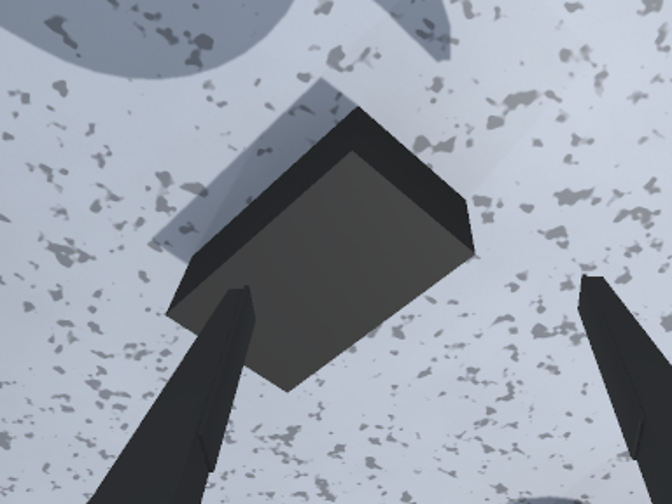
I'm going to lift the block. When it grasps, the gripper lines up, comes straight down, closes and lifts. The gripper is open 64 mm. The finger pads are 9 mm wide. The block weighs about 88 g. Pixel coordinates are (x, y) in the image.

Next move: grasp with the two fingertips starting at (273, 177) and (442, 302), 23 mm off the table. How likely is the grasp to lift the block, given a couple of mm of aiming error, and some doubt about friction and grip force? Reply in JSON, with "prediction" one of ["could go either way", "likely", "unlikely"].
{"prediction": "could go either way"}
